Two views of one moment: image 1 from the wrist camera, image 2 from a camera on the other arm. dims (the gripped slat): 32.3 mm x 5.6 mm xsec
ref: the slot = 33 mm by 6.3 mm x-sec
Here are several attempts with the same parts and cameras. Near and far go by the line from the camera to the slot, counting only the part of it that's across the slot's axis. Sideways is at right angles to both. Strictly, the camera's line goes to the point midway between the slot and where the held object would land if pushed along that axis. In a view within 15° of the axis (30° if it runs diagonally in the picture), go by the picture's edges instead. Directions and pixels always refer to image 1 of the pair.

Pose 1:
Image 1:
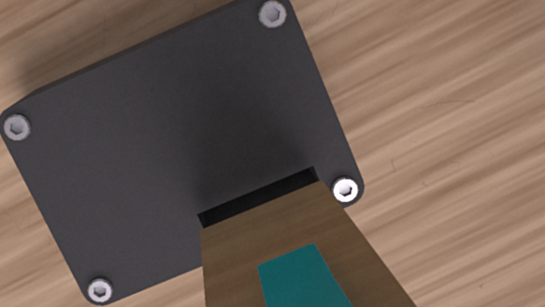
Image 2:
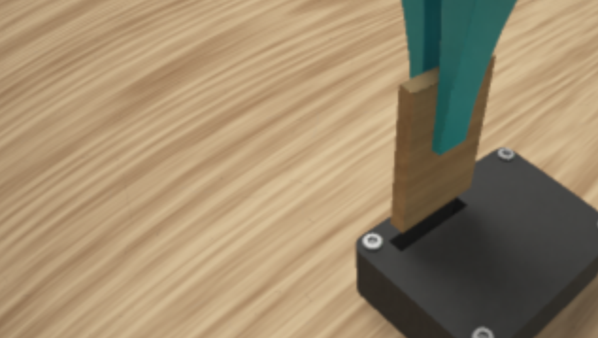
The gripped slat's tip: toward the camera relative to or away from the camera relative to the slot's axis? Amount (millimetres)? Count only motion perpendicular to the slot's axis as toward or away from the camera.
0 mm

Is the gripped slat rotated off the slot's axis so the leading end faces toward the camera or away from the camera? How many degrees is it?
0.0°

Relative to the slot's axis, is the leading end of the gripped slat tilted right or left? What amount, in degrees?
0.0°

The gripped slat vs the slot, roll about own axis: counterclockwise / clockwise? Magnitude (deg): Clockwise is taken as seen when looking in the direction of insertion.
0.0°

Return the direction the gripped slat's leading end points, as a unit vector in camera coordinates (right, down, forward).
[0.01, -0.16, 0.99]

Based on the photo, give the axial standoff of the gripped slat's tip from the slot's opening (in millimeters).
9 mm

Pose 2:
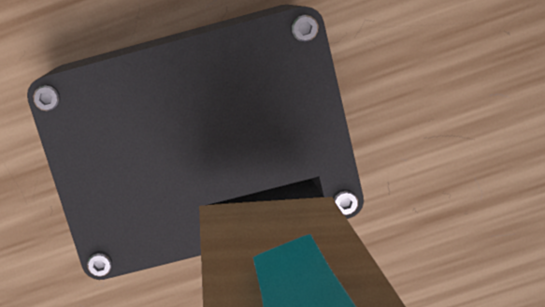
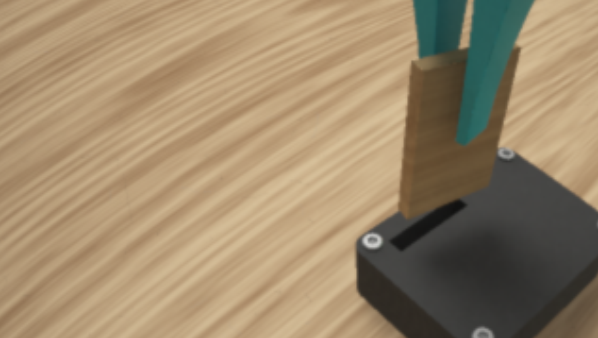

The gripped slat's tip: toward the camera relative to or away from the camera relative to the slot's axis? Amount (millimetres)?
Toward, 4 mm

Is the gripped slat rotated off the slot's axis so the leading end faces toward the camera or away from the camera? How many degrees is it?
Toward, 0.1°

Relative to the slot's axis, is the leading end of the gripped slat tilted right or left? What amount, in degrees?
Right, 1.2°

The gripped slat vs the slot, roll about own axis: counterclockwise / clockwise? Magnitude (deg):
Clockwise, 10.5°

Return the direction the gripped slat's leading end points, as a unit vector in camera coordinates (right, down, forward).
[0.03, -0.17, 0.99]

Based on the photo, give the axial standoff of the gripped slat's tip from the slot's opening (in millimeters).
15 mm
